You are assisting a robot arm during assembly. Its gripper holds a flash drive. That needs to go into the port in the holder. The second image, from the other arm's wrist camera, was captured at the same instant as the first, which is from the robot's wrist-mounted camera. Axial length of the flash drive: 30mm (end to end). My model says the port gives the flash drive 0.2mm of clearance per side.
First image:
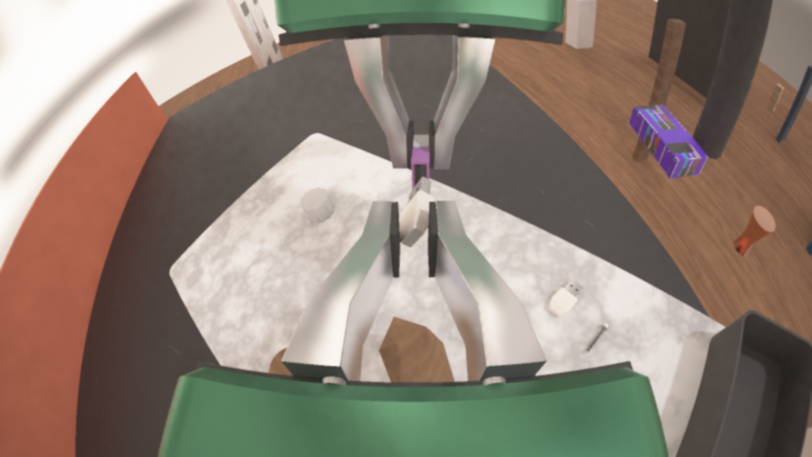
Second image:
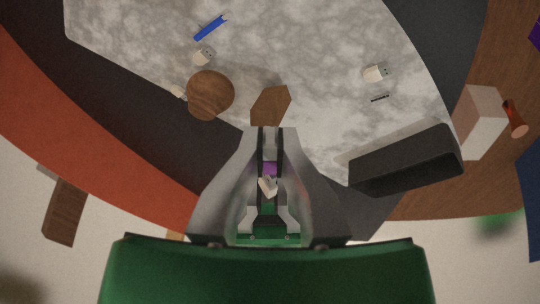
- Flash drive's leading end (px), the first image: [420, 187]
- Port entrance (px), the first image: [420, 176]
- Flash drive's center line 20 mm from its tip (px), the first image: [415, 218]
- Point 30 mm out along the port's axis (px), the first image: [418, 221]
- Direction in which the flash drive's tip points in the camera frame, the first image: [0.12, -0.70, 0.70]
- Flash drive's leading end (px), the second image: [269, 171]
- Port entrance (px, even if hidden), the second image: [269, 164]
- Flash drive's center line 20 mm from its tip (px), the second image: [267, 185]
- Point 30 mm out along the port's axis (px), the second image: [269, 186]
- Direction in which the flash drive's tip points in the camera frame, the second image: [0.08, -0.60, -0.79]
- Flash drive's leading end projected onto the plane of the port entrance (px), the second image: [269, 164]
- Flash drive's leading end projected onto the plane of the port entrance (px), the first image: [420, 176]

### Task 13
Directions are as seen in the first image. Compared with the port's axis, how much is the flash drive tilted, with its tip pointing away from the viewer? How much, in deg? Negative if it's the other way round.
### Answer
0

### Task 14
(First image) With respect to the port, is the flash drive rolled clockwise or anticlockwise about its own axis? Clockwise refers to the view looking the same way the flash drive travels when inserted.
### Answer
Clockwise

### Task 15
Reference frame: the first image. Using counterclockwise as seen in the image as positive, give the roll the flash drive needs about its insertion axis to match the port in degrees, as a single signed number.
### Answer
31

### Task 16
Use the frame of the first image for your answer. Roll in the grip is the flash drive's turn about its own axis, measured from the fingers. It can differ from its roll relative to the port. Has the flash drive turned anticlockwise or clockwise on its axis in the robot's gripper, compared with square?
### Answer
Clockwise
